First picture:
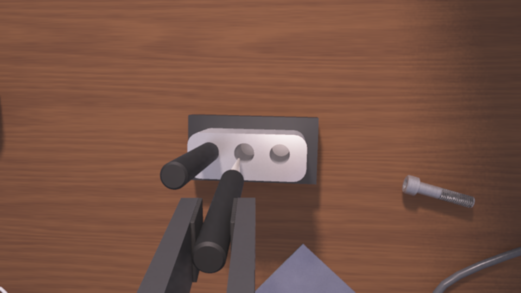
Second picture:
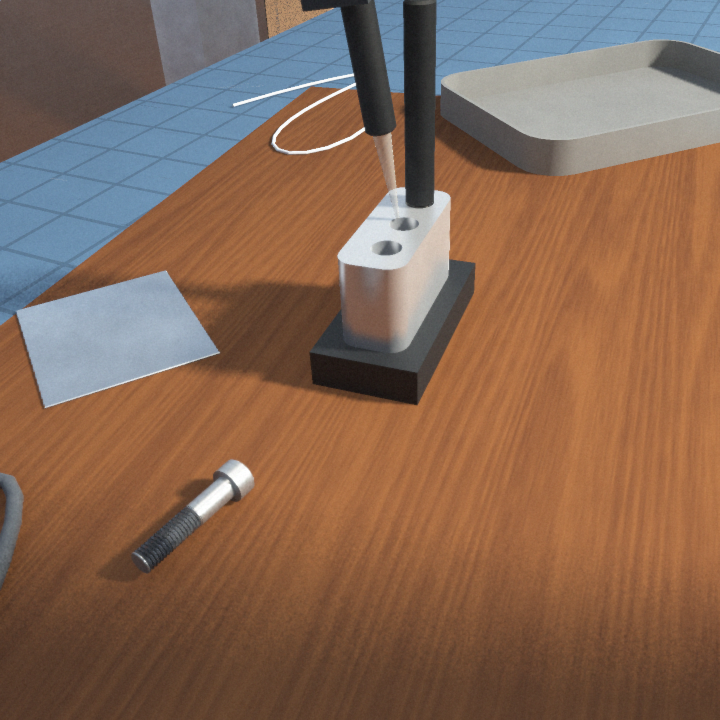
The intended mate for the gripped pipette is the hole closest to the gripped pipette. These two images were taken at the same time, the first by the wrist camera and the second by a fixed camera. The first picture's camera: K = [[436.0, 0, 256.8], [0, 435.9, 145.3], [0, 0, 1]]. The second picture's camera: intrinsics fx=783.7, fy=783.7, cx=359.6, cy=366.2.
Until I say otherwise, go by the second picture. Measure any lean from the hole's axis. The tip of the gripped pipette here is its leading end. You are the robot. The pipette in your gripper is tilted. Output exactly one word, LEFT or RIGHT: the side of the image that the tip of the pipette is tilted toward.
RIGHT
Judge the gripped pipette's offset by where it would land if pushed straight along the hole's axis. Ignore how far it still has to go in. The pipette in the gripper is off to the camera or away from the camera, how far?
Away from the camera, 3.8 mm.
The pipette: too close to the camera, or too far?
Too far
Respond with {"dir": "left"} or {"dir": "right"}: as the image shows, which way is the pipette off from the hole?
{"dir": "left"}
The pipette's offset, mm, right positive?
-2.4 mm
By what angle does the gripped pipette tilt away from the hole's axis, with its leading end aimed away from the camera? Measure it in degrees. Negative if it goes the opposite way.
-1.2
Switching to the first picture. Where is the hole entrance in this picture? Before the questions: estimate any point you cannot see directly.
[244, 153]
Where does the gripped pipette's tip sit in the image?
[238, 159]
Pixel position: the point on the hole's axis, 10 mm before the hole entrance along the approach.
[242, 155]
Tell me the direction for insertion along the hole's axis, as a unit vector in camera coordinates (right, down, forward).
[0.08, -0.11, 0.99]
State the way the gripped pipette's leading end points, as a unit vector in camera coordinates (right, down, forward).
[0.05, -0.26, 0.96]
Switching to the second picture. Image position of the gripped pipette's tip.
[397, 218]
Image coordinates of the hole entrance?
[403, 223]
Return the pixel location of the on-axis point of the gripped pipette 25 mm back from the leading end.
[386, 156]
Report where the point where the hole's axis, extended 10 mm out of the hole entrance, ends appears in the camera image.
[403, 199]
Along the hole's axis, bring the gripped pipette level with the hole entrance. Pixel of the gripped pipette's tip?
[397, 219]
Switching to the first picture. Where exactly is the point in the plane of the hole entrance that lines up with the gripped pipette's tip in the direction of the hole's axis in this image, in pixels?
[239, 159]
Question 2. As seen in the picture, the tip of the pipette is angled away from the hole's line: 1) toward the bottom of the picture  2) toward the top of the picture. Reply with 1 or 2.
2
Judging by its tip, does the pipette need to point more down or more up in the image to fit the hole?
down
